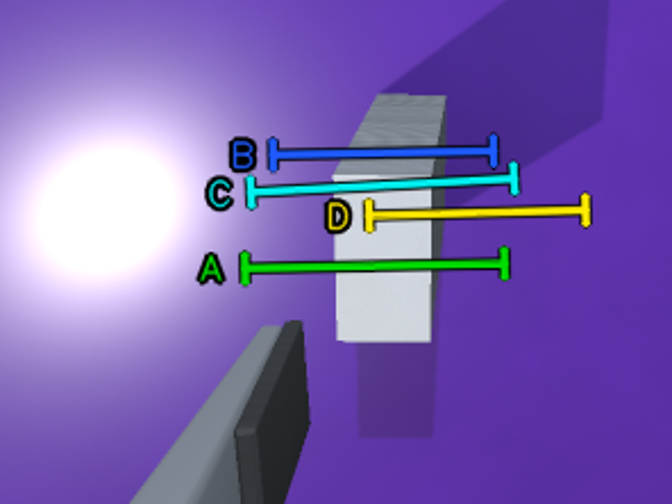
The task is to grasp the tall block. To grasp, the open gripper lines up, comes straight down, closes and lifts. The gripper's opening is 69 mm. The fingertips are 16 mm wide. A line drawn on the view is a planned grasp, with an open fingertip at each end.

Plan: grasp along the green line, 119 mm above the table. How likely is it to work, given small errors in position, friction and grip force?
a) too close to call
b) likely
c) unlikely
c
